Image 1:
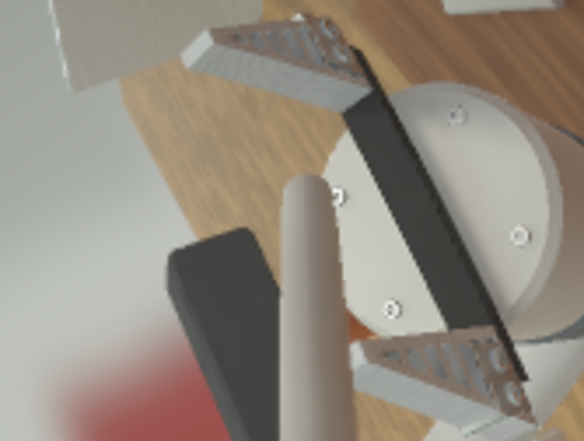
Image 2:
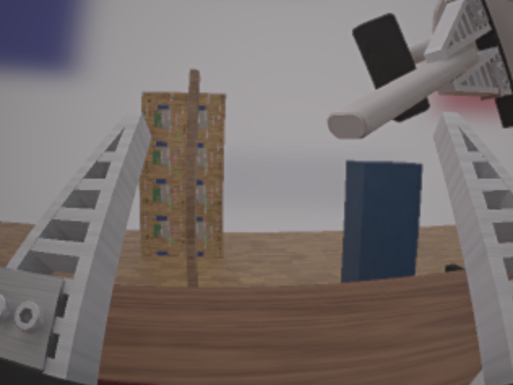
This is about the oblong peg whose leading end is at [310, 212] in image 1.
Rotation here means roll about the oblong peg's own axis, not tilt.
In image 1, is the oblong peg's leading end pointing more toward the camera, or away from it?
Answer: away

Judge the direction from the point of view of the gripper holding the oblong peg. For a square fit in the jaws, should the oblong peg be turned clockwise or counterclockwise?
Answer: clockwise

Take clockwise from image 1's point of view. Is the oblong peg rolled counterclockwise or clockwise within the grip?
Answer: counterclockwise
